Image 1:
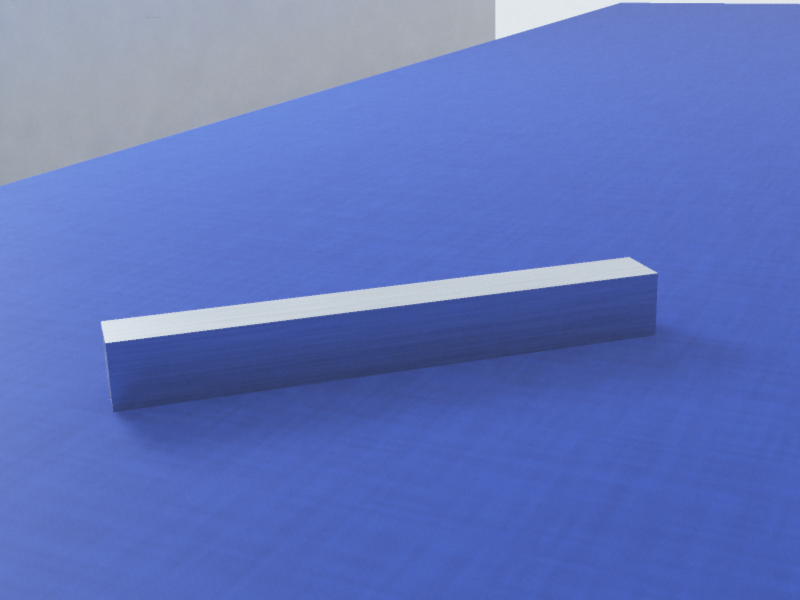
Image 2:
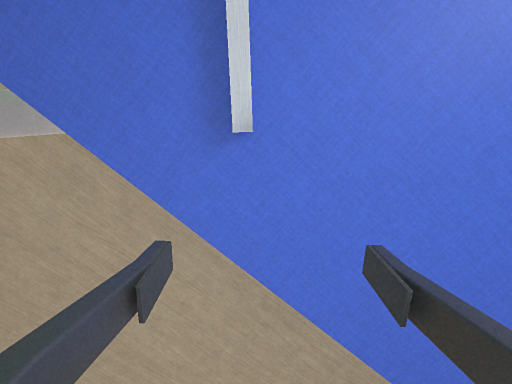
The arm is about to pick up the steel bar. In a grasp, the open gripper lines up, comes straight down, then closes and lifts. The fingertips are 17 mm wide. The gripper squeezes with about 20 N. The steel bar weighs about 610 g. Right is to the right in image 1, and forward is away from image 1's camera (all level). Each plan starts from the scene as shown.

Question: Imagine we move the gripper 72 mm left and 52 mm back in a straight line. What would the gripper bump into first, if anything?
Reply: Nothing

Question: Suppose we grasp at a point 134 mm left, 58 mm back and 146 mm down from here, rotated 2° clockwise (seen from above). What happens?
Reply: The fingers miss it, and close on air.

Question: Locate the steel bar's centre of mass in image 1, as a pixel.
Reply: (391, 328)

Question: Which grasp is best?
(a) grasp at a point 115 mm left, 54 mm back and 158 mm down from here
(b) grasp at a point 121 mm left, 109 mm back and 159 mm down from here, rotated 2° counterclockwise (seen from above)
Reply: (a)

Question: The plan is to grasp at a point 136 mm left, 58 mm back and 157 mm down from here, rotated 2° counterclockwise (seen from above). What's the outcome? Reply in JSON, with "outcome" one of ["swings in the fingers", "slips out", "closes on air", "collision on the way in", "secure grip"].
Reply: {"outcome": "secure grip"}
